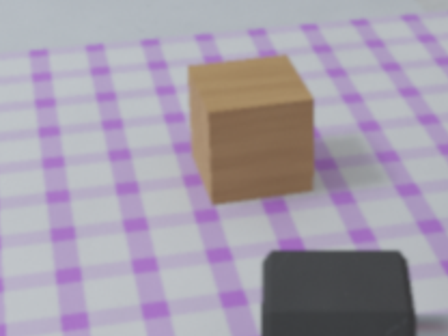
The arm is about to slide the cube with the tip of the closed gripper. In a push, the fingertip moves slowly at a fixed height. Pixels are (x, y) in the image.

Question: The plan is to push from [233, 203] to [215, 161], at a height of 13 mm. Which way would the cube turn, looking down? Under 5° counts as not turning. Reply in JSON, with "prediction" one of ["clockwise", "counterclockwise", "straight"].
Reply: {"prediction": "clockwise"}
